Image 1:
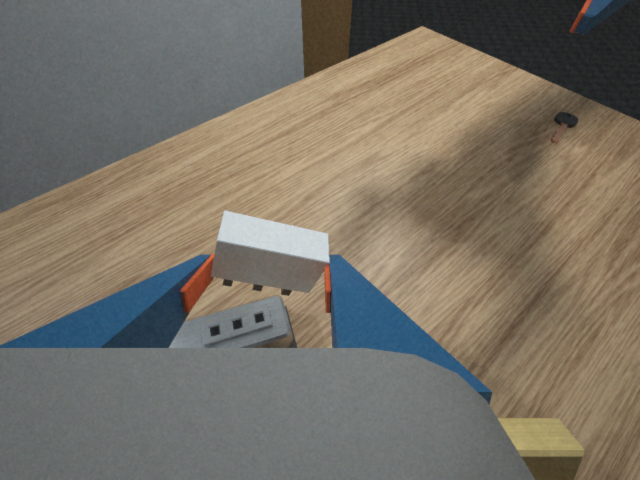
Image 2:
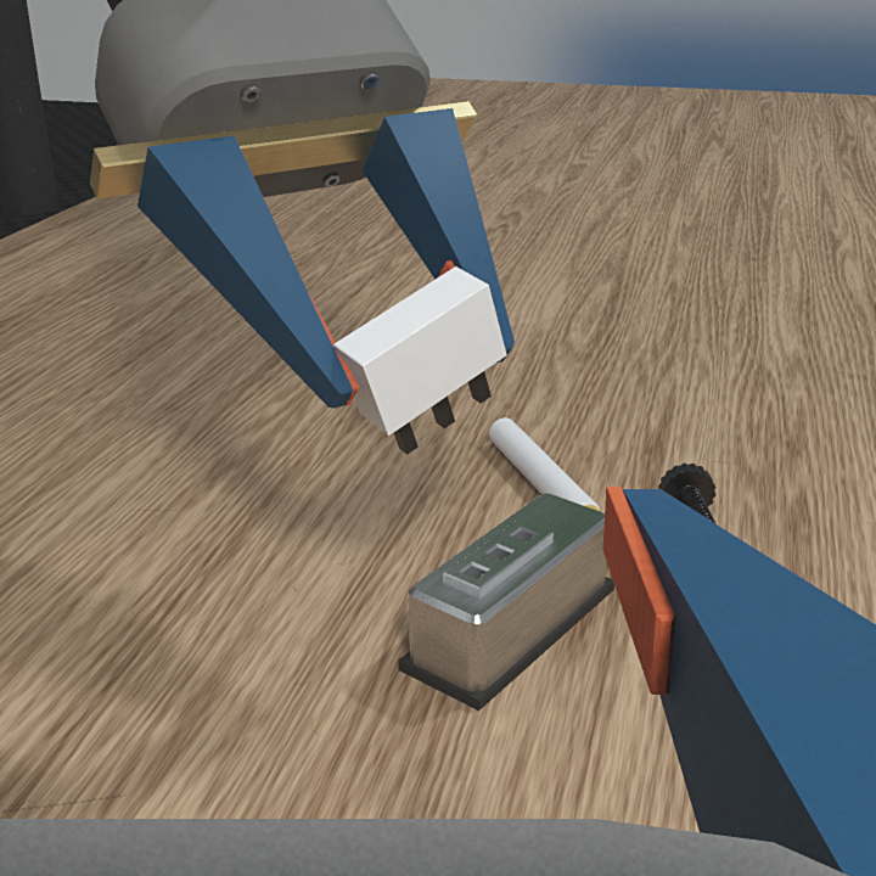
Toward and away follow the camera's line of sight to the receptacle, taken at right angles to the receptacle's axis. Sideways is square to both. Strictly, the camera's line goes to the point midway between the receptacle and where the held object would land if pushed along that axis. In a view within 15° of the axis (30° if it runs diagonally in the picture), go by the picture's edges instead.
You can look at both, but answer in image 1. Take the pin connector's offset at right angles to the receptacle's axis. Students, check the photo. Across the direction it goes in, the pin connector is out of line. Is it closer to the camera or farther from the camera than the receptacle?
Closer

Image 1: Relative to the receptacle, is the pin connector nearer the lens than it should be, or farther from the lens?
Nearer

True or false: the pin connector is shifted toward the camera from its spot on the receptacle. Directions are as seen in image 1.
True

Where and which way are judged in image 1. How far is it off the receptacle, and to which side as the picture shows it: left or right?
15.7 mm to the right

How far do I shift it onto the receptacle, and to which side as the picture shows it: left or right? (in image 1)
15.7 mm to the left

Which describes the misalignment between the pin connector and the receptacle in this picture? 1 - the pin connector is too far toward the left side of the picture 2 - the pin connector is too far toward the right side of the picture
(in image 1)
2

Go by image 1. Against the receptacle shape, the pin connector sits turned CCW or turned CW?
CW

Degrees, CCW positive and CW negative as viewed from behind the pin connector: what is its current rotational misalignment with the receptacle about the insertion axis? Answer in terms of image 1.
-17°

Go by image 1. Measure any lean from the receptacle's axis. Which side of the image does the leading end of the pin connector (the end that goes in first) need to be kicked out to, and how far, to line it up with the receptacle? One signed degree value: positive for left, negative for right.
-20°

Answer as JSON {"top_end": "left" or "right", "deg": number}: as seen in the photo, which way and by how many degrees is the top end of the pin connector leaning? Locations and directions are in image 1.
{"top_end": "right", "deg": 20}

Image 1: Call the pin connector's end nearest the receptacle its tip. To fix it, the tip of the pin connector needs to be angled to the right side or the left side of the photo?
It needs to be angled to the right side.
